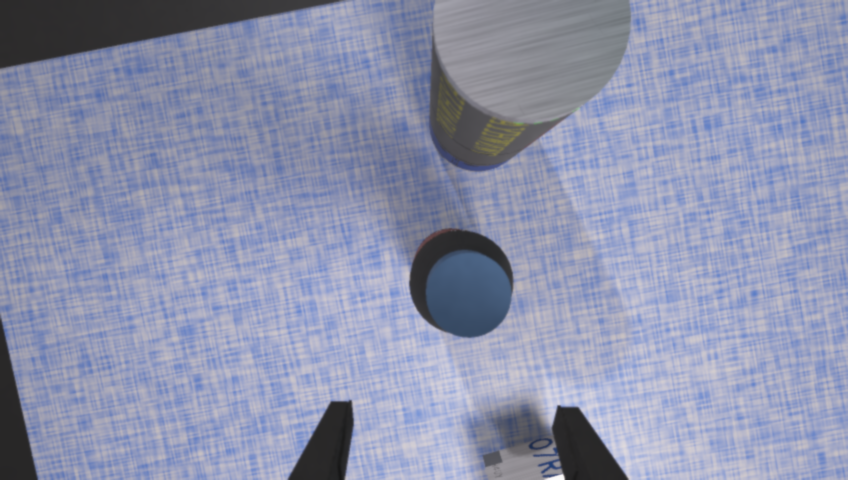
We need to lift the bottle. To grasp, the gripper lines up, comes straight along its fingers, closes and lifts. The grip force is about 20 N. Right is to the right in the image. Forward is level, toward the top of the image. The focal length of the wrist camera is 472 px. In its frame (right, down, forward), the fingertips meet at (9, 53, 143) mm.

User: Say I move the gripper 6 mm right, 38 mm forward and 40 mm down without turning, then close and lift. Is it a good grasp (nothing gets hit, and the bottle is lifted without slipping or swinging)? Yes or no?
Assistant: Yes

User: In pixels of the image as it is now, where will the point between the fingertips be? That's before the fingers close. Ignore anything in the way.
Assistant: (463, 275)

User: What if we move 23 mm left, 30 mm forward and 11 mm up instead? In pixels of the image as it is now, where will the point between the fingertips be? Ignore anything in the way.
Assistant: (374, 322)

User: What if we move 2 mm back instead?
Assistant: (453, 421)

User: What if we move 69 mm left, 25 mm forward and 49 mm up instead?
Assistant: (117, 387)

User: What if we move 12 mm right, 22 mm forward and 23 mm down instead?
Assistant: (483, 324)

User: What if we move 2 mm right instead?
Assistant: (460, 413)

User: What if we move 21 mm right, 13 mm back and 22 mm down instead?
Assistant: (510, 426)
